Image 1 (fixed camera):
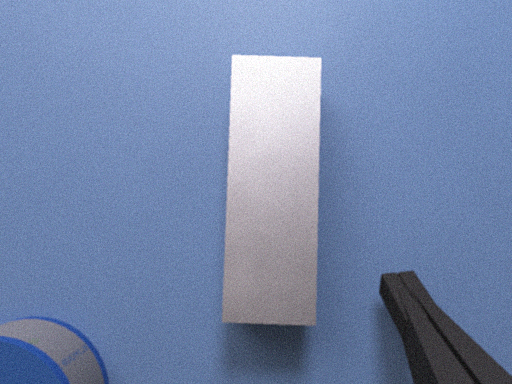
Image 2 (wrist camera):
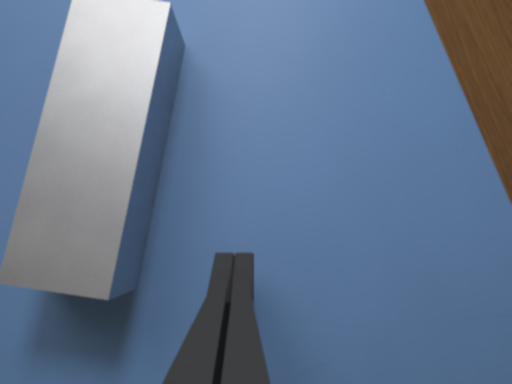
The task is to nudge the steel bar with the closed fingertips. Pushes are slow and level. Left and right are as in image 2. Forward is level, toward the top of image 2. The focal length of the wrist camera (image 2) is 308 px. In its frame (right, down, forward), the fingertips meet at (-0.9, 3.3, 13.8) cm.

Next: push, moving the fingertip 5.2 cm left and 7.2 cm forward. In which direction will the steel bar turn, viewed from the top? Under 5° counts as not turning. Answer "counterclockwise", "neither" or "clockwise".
counterclockwise
